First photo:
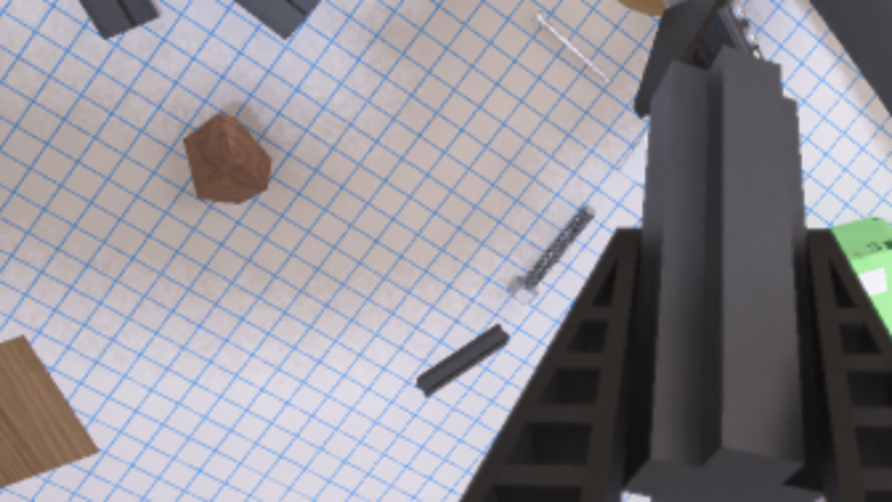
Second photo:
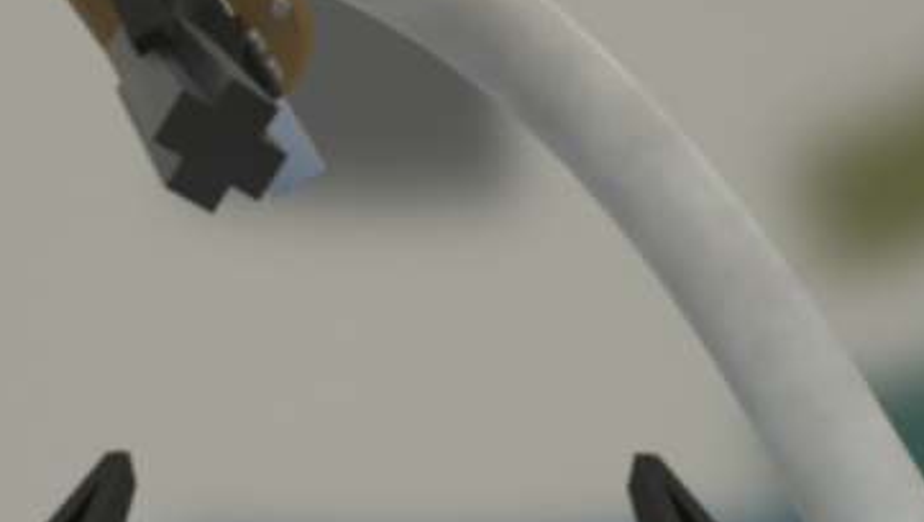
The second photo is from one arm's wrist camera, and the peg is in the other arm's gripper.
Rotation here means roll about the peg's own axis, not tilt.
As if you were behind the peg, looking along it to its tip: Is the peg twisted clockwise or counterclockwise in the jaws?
Clockwise

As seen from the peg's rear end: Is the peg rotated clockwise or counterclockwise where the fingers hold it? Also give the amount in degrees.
Clockwise, 24 deg

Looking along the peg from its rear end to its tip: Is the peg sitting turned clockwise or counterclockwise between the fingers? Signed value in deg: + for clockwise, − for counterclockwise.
24

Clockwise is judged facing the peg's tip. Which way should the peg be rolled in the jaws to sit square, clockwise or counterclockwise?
Clockwise
